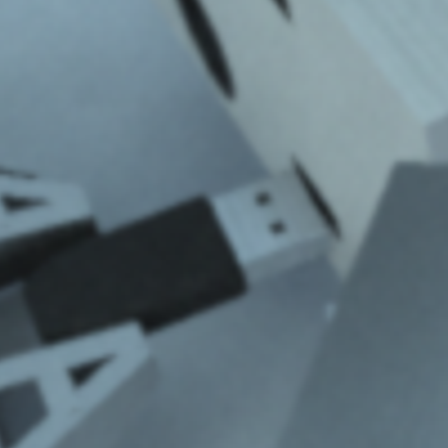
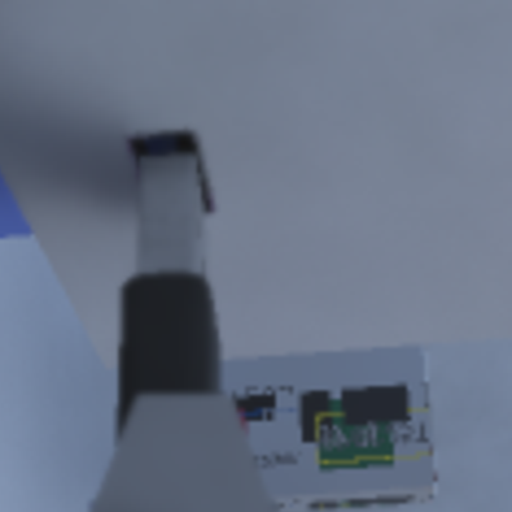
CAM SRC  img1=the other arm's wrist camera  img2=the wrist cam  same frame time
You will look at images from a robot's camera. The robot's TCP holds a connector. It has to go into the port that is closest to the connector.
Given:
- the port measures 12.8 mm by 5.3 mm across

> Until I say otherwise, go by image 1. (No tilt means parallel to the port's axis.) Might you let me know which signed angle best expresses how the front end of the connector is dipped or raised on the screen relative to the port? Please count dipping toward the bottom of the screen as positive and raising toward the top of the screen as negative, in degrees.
+3°
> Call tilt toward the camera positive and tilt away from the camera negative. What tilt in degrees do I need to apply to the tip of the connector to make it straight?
-4°
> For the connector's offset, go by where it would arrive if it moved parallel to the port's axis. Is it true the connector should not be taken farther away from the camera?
No
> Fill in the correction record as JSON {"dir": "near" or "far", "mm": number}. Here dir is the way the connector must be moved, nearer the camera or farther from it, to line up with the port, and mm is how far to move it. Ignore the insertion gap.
{"dir": "far", "mm": 1.0}
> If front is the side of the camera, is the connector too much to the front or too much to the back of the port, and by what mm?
Too much to the front, 1.0 mm.
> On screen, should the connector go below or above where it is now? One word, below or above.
above
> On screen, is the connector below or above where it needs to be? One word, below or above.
below
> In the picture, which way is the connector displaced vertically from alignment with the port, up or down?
Down
